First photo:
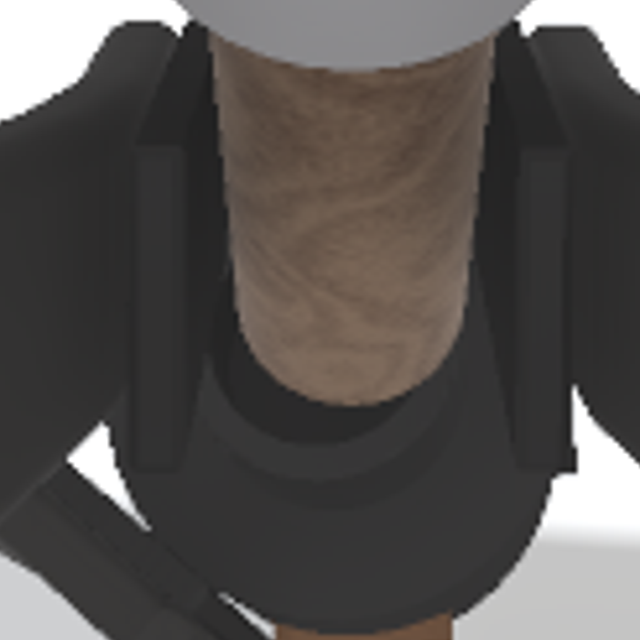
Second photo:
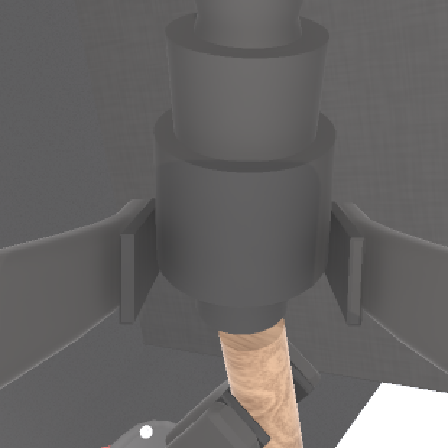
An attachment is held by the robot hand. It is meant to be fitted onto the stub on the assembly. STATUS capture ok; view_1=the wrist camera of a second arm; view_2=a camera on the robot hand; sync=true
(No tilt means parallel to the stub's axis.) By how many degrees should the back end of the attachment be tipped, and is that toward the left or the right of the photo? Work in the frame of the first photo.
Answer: 5°, toward the left.
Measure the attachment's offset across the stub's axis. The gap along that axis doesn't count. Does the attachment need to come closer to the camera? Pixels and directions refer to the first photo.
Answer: Yes.
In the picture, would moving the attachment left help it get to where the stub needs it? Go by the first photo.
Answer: No
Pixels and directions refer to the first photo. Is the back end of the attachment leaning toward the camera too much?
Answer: No
